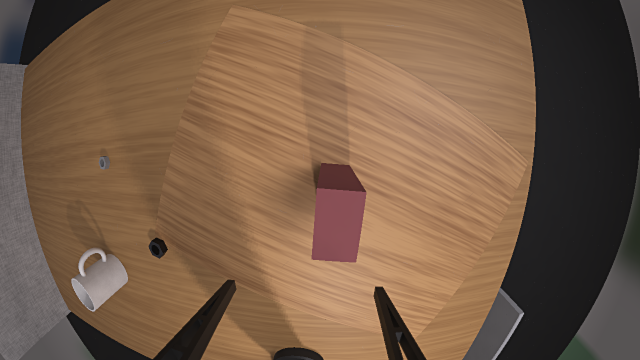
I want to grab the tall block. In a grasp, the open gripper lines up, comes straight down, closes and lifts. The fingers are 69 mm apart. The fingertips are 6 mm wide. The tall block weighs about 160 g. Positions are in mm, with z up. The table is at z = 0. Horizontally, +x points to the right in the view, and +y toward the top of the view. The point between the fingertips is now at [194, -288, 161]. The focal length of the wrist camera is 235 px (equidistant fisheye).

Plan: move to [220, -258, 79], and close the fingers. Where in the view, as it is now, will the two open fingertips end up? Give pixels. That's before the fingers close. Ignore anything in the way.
[301, 188] and [390, 189]

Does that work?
Yes
